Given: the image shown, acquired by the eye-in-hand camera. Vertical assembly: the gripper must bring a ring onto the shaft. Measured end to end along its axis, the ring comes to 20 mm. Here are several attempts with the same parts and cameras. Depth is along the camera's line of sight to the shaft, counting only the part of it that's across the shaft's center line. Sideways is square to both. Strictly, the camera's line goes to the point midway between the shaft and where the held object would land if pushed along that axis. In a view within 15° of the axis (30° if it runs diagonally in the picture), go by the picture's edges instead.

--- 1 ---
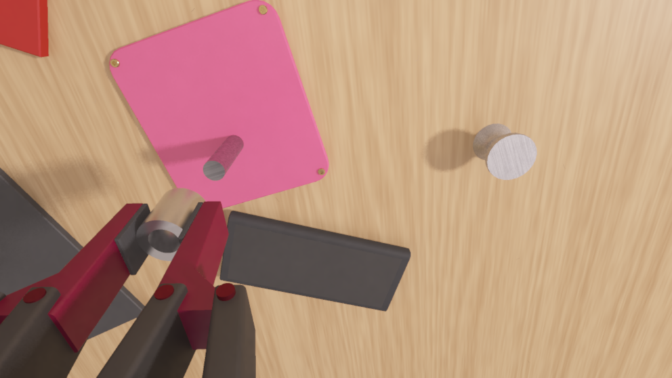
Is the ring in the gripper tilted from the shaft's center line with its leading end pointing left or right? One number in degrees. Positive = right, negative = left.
-4

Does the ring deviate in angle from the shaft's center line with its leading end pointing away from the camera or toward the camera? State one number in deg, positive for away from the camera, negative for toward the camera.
-4
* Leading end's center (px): x=185, y=207
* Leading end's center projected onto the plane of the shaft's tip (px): x=207, y=178
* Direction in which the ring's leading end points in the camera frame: [-0.01, -0.53, 0.85]

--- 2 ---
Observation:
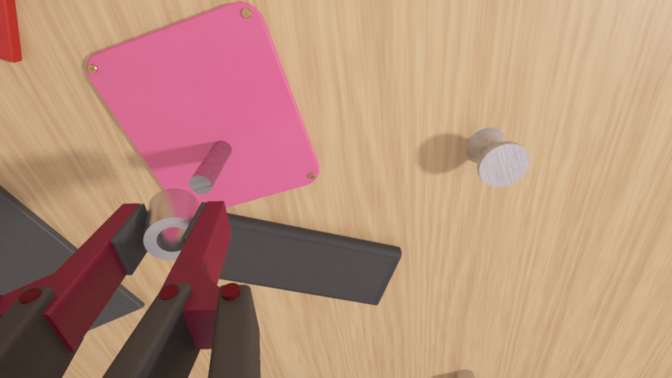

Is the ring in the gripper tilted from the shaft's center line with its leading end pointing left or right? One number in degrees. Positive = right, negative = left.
-16

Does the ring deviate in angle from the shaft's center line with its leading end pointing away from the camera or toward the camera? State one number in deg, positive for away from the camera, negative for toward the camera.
13
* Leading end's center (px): x=174, y=208
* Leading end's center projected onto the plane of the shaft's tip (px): x=192, y=180
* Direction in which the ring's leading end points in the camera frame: [-0.36, -0.48, 0.80]

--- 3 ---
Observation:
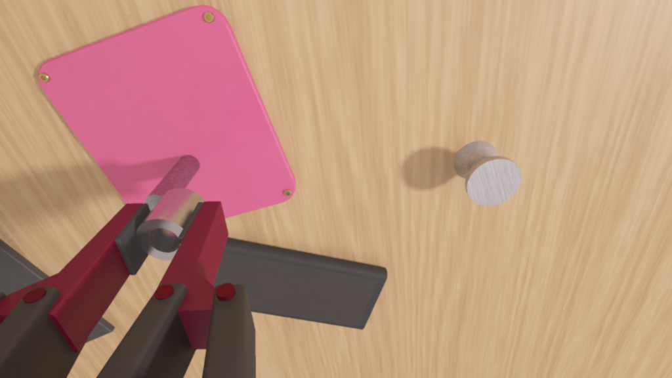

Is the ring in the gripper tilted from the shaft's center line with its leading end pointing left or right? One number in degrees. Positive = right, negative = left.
0

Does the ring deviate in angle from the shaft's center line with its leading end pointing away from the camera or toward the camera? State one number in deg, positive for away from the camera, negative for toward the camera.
0
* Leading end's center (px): x=185, y=207
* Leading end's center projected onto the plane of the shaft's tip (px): x=189, y=201
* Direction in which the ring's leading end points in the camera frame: [-0.01, -0.51, 0.86]

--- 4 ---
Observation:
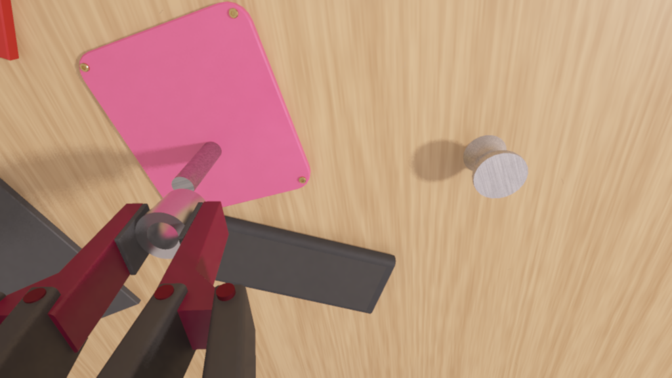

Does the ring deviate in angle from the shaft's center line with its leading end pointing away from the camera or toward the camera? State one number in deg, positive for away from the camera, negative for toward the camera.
9
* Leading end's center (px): x=186, y=209
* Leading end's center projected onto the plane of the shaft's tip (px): x=203, y=184
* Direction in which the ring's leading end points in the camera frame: [-0.01, -0.39, 0.92]

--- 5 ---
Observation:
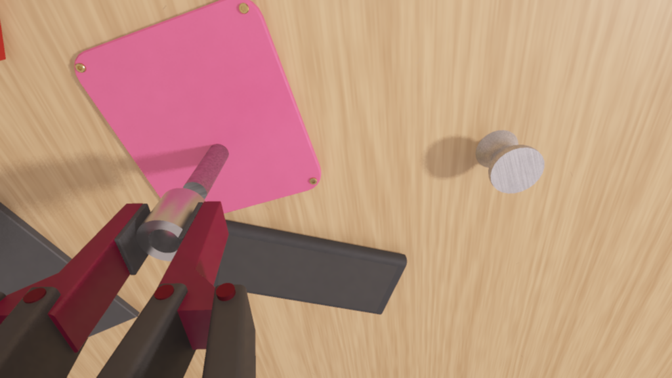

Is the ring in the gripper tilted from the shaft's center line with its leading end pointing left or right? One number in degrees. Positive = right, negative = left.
0

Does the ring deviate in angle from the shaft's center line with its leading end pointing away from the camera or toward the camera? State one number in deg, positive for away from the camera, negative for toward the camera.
0
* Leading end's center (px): x=185, y=207
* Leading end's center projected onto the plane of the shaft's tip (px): x=194, y=192
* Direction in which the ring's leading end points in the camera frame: [-0.01, -0.53, 0.85]
